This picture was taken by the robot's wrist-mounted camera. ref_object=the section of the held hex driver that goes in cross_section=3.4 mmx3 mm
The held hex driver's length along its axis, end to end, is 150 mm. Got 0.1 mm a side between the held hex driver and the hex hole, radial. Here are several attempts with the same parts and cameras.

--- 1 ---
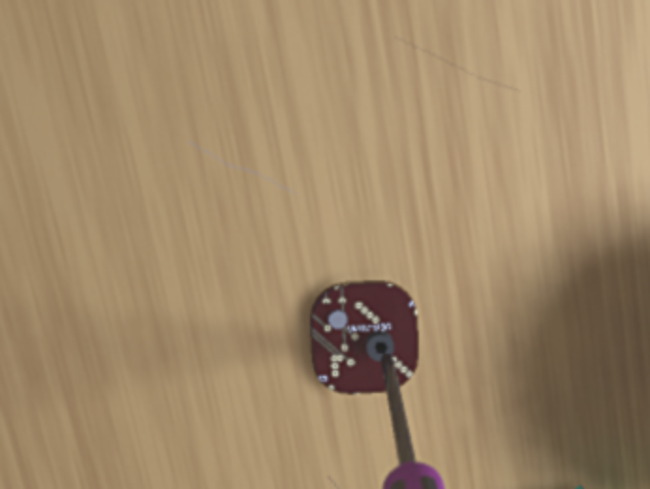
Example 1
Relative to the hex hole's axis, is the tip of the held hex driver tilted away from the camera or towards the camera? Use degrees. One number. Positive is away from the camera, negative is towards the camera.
2
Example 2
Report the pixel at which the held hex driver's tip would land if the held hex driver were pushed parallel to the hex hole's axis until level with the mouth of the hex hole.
(384, 346)

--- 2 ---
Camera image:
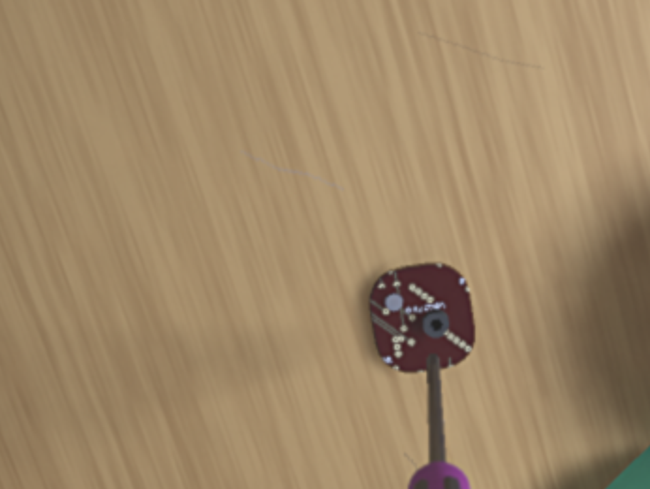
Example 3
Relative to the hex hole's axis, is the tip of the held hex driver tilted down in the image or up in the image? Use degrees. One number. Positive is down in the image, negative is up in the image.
0
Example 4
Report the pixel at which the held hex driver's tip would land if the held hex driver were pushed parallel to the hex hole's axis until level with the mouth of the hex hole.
(433, 332)

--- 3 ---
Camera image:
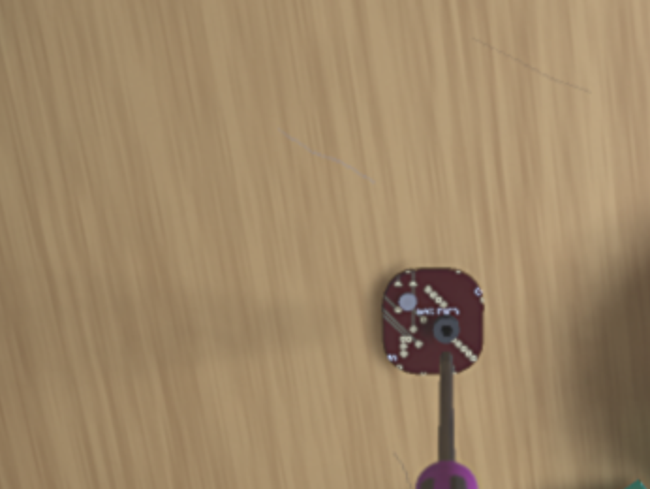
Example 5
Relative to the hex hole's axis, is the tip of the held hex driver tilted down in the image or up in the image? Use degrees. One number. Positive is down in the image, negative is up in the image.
0
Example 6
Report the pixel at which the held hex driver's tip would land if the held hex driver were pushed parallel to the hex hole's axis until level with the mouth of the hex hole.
(446, 330)
